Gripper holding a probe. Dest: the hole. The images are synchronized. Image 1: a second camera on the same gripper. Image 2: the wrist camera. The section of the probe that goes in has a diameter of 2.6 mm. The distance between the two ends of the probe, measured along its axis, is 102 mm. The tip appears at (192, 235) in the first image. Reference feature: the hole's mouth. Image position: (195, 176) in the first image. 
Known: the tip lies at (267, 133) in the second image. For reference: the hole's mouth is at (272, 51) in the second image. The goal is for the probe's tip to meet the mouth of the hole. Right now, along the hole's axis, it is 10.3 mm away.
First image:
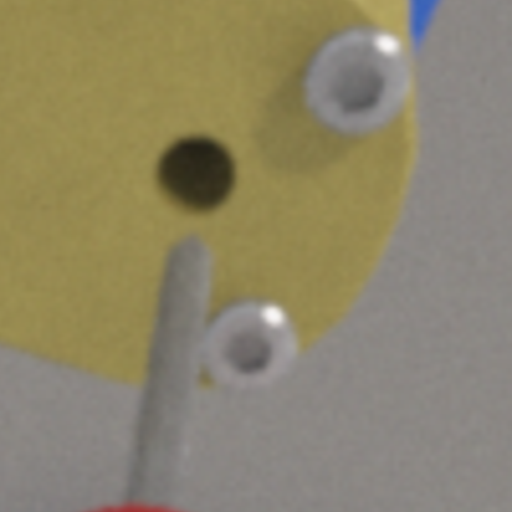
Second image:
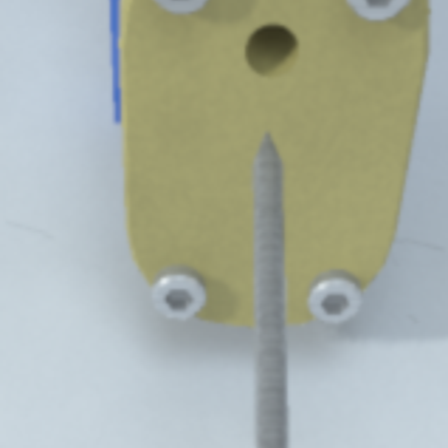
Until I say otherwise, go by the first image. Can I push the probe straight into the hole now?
Yes. It's lined up and straight, so guide it straight in.
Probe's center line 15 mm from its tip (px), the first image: (175, 352)
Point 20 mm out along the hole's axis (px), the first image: (172, 316)
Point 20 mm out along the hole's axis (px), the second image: (275, 221)
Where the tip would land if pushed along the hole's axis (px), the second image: (265, 47)
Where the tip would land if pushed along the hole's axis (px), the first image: (203, 168)

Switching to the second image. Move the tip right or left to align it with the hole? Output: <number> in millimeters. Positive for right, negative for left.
1

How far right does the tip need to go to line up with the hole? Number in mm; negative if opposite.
1
